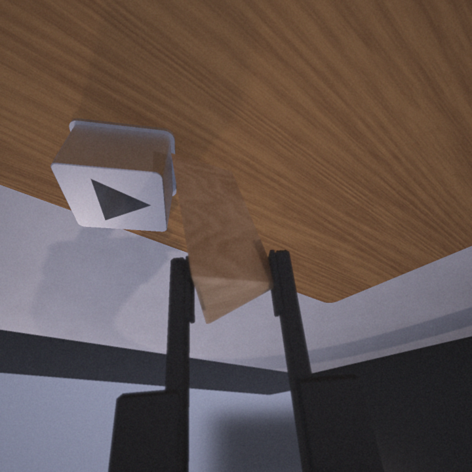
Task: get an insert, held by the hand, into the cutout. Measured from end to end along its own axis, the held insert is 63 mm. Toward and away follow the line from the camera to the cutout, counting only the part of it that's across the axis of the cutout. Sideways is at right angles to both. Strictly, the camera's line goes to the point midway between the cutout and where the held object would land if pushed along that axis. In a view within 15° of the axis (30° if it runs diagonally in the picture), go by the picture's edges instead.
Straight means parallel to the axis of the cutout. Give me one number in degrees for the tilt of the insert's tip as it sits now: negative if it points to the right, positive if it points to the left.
+9.3°
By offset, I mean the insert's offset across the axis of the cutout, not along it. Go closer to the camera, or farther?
Farther.
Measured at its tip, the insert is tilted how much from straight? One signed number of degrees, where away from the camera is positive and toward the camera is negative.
+9.9°
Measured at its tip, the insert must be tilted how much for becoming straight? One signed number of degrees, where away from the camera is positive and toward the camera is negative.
-9.9°
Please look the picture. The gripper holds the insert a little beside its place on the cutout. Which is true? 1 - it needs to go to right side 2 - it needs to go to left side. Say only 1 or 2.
2
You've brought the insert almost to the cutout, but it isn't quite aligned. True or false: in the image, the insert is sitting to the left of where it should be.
False
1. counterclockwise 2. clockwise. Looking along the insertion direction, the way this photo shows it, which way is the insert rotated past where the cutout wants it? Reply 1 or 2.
1
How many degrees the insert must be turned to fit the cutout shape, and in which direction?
10.7° clockwise
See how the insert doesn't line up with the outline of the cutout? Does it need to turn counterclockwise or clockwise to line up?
clockwise
